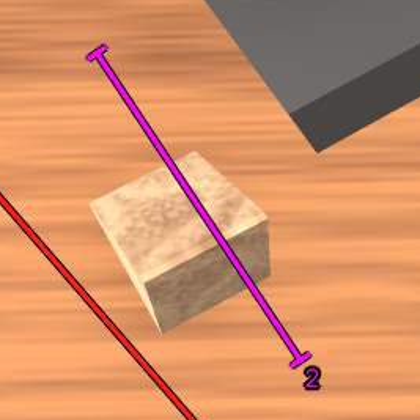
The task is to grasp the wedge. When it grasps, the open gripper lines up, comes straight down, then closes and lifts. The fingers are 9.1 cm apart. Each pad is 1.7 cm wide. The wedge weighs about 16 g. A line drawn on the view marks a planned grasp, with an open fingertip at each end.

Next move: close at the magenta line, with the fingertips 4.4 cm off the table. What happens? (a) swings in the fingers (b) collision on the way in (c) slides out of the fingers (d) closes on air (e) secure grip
d
